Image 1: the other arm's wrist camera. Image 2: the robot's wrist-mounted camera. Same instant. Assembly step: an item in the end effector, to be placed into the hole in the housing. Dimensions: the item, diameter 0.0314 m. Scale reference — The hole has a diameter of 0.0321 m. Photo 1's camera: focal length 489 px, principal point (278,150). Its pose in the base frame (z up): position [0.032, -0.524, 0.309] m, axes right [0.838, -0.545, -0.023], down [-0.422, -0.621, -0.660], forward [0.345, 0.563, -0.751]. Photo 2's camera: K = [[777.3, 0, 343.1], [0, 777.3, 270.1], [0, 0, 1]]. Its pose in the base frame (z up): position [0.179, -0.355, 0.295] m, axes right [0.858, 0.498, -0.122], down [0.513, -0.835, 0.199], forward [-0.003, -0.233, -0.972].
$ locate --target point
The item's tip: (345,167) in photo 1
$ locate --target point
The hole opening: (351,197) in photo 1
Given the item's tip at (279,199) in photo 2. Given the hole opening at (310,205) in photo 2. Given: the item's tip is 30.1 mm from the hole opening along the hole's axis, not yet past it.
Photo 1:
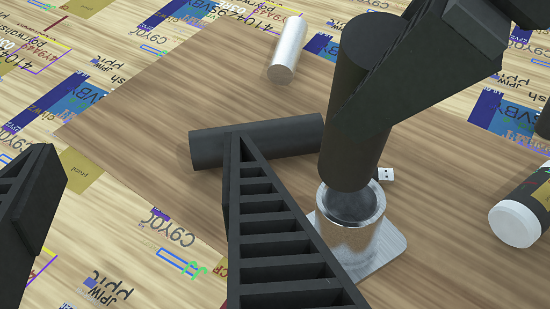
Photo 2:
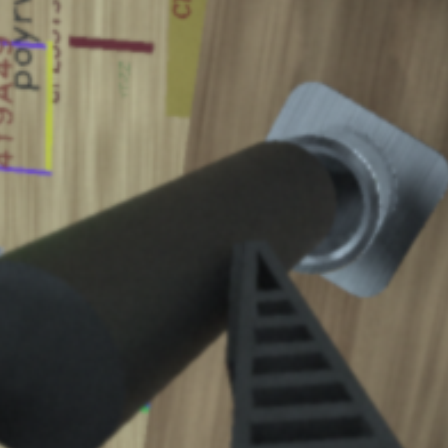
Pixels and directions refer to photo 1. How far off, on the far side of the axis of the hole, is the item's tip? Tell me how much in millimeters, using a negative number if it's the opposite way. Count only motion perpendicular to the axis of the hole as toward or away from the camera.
-1.8

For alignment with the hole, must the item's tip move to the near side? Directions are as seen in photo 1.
No

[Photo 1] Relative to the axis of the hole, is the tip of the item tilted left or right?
Left

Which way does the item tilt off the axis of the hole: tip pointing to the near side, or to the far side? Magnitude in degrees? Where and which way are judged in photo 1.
11 degrees to the far side

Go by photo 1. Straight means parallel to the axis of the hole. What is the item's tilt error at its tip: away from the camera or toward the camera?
The tip is off by 11° away from the camera.
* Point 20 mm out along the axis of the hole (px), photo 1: (354,177)
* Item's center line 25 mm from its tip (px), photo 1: (351,144)
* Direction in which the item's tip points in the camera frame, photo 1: [-0.02, 0.50, 0.87]
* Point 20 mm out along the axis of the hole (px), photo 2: (298,214)
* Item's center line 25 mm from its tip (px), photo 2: (241,224)
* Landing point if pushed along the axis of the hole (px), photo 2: (299,188)
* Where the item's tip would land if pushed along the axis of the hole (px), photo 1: (341,198)

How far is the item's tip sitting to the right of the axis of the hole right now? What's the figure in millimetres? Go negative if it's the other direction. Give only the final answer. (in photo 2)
-3.3

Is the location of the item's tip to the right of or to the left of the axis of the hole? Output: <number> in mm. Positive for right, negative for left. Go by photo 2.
-3.3
